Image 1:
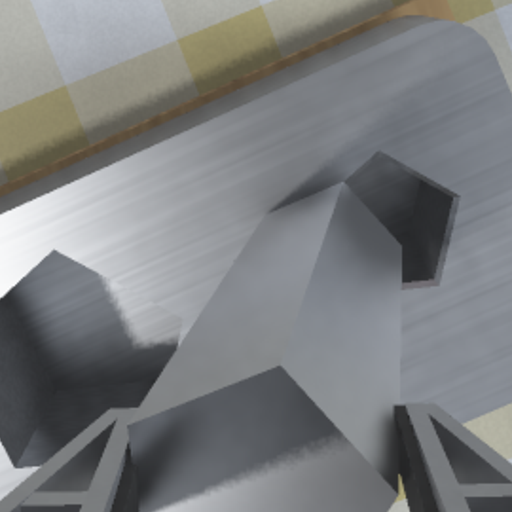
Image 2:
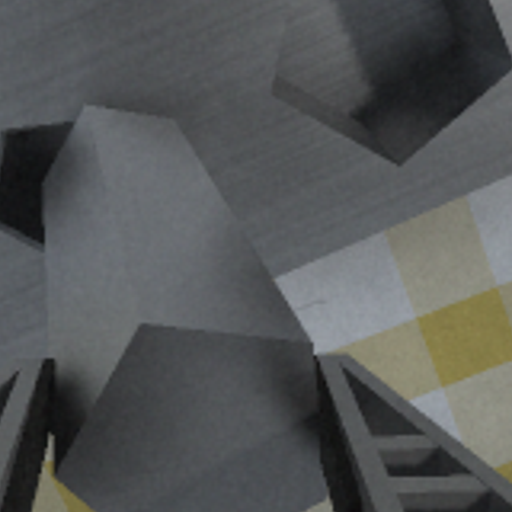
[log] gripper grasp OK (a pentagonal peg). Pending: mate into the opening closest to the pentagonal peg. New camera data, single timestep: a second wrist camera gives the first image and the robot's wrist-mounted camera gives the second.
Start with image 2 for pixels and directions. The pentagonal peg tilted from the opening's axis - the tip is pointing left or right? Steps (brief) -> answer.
Tip at (118, 170)
50 mm back along its center line: (160, 307)
If it were straight, that would be at (93, 304)
The difference has a component of 66.3 px right
At about 9.47 px/mm, that's 66.3 / 9.47 = 7.0 mm
Its back end leans asin(7.0 / 50) = 8° that way, so its tip points left
=> left
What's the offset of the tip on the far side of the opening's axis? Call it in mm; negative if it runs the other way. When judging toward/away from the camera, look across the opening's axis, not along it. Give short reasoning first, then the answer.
Image 2: tip at (118, 170), opening at (58, 188)
Image 1: tip at (328, 252), opening at (386, 228)
Let g be the gap along the axis, d the offset away from image 2's camera, and s the offset to the right in image 2
s ≈ 8.3 mm
In image 2 it looks -5.8 mm out along the axis: 0.32 g + 0.95 d - 0.08 s = -5.8
In image 1 it looks -0.6 mm out along the axis: 0.28 g - 0.71 d - 0.64 s = -0.6
Solving: g = 1.7 mm, d = -6.0 mm
=> -6.0
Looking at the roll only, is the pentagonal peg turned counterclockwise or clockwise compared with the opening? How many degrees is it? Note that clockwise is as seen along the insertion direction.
clockwise, 18°
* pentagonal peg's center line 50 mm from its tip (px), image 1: (290, 375)
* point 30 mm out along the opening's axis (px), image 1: (414, 287)
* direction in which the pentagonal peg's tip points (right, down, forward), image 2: [-0.17, -0.17, 0.97]
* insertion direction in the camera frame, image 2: [-0.02, -0.16, 0.99]
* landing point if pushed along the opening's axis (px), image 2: (119, 167)
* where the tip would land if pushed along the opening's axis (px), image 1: (327, 249)
